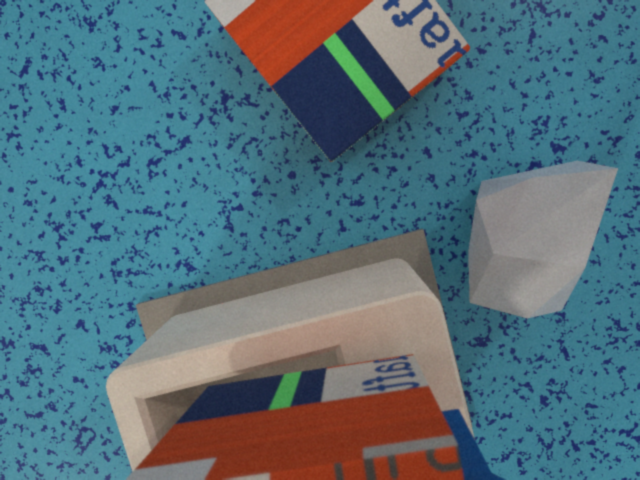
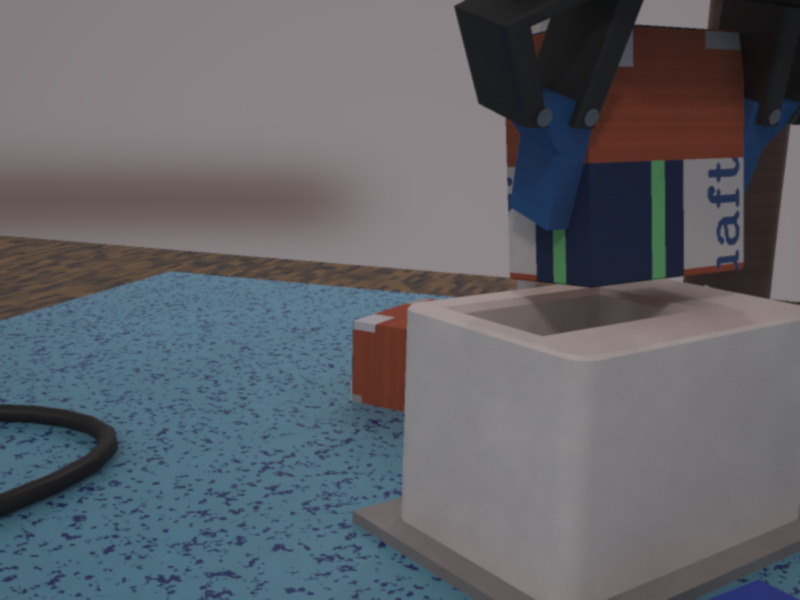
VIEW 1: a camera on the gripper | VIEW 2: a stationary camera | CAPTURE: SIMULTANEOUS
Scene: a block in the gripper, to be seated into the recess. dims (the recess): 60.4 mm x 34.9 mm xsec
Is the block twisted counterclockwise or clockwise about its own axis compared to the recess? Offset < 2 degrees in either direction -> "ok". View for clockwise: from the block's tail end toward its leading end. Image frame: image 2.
Clockwise
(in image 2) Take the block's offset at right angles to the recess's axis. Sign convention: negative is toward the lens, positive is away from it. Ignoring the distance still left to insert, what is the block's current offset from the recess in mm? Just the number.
15.4
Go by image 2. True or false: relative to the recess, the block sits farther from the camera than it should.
True
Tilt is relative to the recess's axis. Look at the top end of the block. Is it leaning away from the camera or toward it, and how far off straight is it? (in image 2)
Away from the camera, 3.5 degrees
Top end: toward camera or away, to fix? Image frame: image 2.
toward
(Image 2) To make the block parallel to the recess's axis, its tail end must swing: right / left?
Right
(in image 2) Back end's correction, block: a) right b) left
a
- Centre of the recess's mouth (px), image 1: [253, 430]
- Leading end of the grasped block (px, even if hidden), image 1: [319, 427]
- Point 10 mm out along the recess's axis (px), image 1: [249, 446]
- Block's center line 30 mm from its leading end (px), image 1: [313, 473]
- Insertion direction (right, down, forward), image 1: [0.02, -0.12, 0.99]
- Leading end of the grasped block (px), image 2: [626, 274]
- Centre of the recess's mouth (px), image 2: [574, 308]
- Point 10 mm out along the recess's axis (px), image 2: [576, 273]
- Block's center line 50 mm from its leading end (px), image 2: [624, 100]
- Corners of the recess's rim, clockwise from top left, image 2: [452, 307], [600, 288], [693, 308], [542, 333]
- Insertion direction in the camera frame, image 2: [-0.03, 0.98, 0.20]
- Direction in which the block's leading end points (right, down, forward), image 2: [0.04, 0.99, 0.12]
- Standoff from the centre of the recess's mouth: 8.0 mm
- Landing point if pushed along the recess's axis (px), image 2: [624, 301]
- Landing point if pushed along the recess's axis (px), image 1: [320, 415]
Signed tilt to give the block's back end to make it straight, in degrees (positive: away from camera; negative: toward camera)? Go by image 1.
+5.1°
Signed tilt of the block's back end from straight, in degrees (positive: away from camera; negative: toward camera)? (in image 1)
-5.1°
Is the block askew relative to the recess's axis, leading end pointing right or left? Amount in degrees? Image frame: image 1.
Right, 2.9 degrees
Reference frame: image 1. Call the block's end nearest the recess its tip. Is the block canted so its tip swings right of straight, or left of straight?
Right
